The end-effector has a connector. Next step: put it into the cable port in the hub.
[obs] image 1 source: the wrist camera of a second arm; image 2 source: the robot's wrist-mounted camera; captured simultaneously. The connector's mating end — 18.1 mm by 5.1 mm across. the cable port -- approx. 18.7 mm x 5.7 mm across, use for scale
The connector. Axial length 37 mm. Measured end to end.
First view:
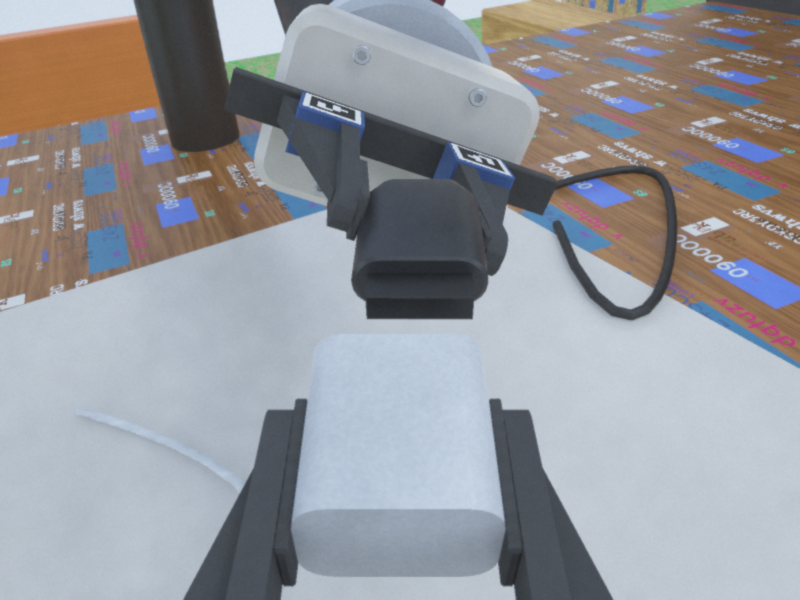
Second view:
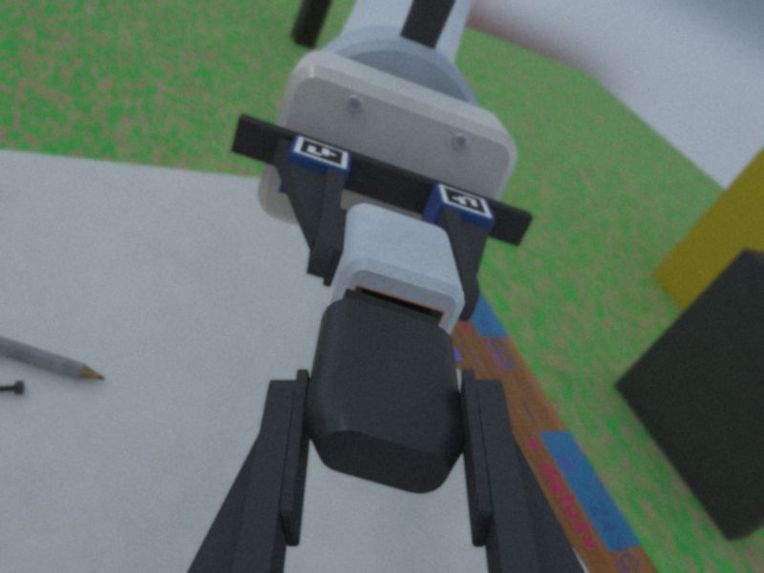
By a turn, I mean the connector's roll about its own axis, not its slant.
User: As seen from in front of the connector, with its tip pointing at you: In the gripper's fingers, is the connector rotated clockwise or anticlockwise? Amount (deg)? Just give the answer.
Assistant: 21° anticlockwise
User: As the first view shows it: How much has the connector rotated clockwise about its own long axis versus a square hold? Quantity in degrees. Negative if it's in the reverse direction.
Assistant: -21
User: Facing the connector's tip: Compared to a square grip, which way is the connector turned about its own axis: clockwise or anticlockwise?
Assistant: Anticlockwise
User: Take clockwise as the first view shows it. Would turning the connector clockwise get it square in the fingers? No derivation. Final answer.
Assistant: Yes
